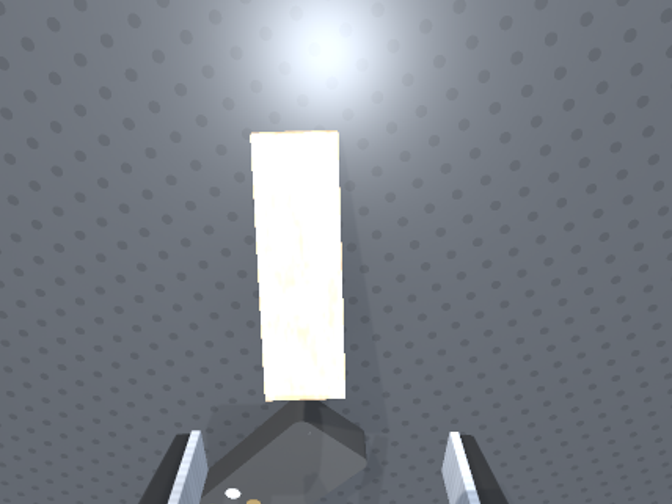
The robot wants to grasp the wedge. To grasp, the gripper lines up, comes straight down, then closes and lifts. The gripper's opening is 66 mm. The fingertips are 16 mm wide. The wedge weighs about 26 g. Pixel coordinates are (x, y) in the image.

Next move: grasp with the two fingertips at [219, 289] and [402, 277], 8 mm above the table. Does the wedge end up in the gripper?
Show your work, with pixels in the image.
Way in: clear.
The fingers overlap it by 21 mm from their tips.
Width at the pads: 27 mm
Once gripped, the pads press on it head-on.
Weight: about 26 g
Center of mass: [303, 291], 0 mm horizontally from the middle of where it's gripped
The pads can hold that.
Answer: Yes.
